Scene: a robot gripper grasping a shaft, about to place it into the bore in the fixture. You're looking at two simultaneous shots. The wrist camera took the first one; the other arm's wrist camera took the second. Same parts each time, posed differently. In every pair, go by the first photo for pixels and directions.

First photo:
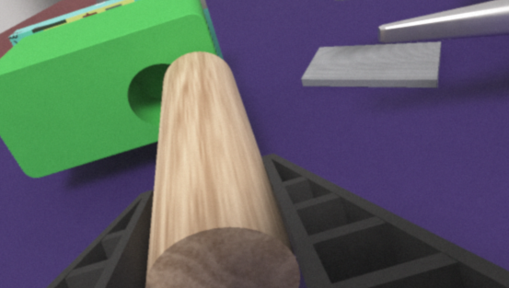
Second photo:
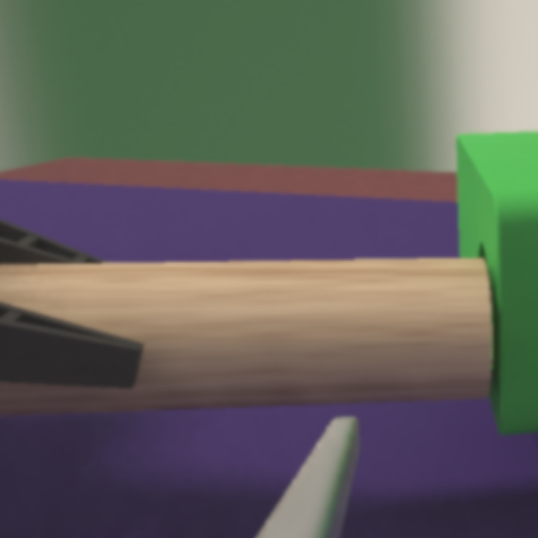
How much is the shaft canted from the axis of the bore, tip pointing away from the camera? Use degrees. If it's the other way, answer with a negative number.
2

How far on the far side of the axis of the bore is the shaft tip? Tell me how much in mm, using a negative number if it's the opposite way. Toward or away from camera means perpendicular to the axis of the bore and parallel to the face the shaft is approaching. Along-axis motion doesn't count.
-4.7

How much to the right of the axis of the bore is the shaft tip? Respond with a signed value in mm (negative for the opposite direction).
13.6
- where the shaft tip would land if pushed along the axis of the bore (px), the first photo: [198, 83]
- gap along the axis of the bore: 1.8 mm

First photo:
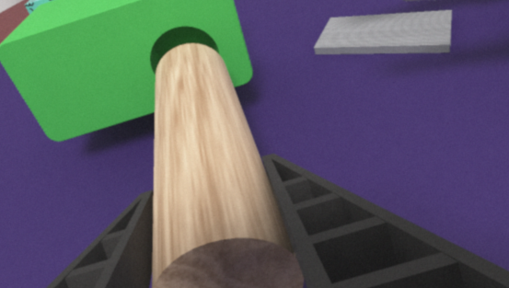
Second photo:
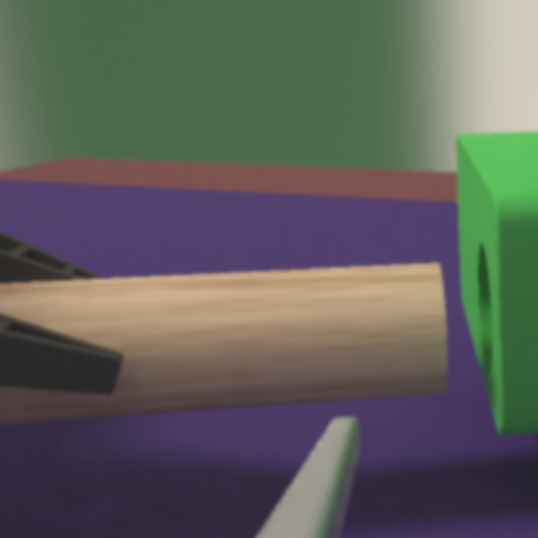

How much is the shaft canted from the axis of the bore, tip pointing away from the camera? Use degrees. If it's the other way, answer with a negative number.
1

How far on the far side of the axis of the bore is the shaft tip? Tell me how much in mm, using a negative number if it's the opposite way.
3.3

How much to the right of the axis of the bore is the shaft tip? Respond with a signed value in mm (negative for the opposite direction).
1.6
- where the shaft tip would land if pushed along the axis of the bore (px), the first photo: [190, 66]
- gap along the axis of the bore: 9.1 mm

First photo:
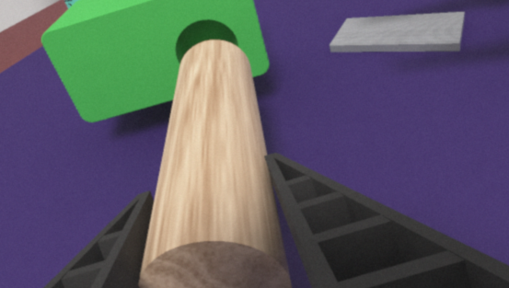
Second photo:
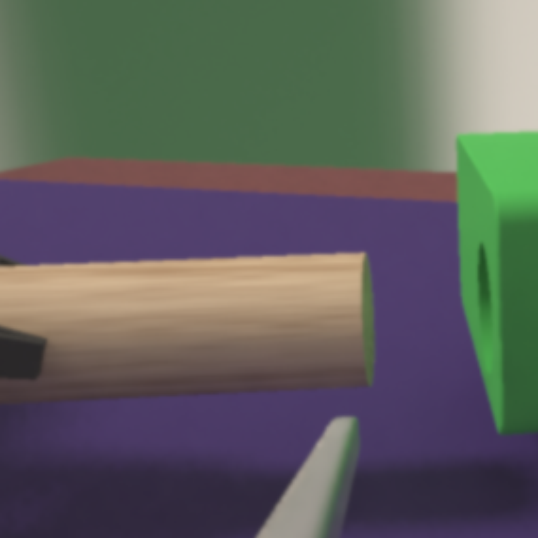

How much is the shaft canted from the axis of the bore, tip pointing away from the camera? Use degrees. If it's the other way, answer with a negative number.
-1

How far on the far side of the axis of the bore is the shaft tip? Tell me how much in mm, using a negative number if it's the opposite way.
-0.1

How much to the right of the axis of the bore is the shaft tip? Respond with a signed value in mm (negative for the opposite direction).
2.2
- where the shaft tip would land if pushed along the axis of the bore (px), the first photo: [212, 49]
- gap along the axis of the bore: 23.6 mm
